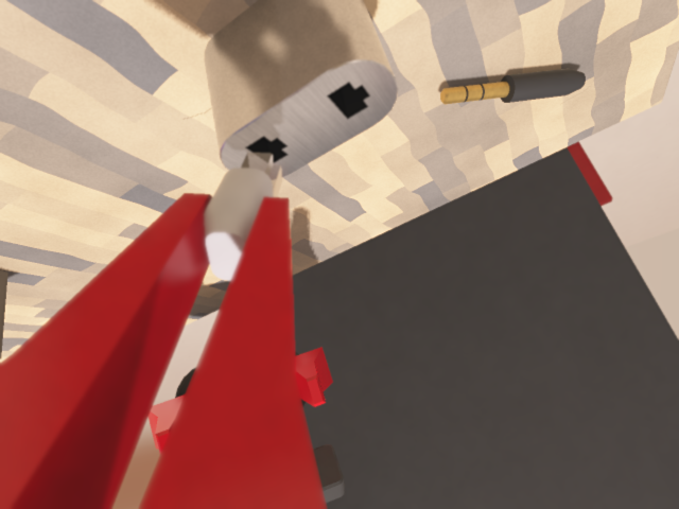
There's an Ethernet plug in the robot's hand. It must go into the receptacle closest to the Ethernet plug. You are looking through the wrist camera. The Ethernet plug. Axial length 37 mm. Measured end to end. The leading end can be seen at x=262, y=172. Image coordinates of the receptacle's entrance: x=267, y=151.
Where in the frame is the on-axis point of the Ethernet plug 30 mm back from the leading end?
x=236, y=237
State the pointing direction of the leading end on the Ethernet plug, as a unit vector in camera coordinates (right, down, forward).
[0.04, -0.63, 0.77]
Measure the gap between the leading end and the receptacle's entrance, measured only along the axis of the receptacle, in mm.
10 mm
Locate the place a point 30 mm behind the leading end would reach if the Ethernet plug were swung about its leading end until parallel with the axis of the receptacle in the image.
x=282, y=269
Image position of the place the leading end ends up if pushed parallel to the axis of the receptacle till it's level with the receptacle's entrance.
x=256, y=143
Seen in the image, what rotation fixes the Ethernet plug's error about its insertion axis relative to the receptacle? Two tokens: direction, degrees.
anticlockwise 34
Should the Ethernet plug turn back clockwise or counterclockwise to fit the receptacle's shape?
counterclockwise
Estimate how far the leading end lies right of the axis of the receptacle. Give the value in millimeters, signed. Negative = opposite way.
-3
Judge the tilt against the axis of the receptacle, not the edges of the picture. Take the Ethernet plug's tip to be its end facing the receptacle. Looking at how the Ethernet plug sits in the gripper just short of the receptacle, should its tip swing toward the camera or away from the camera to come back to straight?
Its tip should swing 28° toward the camera.
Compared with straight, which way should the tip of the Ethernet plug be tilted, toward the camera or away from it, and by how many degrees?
Toward the camera, 28°
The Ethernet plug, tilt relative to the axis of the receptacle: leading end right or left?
right
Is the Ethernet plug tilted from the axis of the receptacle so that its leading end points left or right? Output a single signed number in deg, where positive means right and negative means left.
16
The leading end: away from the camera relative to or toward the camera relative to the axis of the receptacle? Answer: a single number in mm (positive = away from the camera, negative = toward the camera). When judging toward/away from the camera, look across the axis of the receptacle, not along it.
-4
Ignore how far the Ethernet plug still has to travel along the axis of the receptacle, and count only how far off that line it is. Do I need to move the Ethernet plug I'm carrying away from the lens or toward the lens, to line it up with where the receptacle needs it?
I need to move it away from the lens.
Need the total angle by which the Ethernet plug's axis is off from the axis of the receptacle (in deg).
31°
